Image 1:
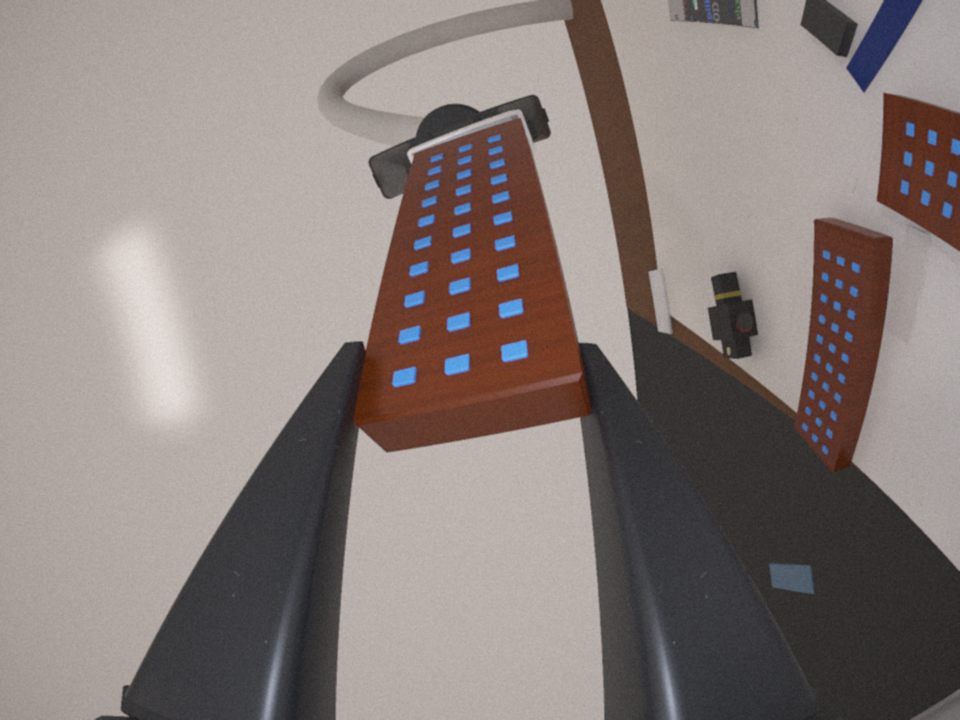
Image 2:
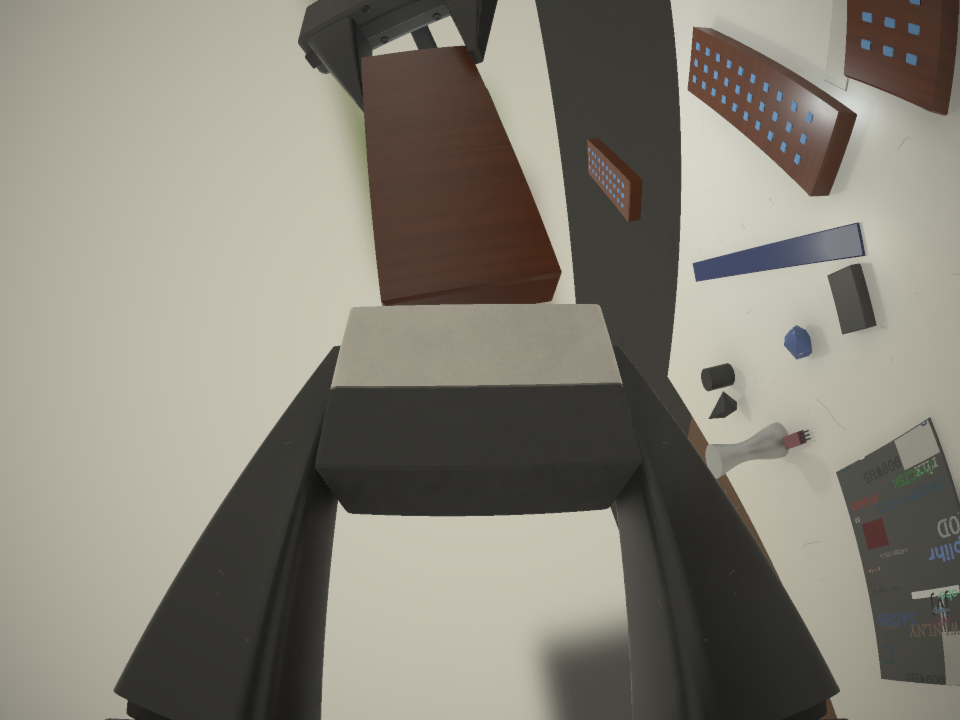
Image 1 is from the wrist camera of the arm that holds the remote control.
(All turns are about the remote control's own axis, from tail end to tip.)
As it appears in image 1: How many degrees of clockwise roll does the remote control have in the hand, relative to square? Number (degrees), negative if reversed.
-21

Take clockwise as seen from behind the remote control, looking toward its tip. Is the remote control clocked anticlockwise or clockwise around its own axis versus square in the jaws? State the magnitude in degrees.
Anticlockwise, 21°
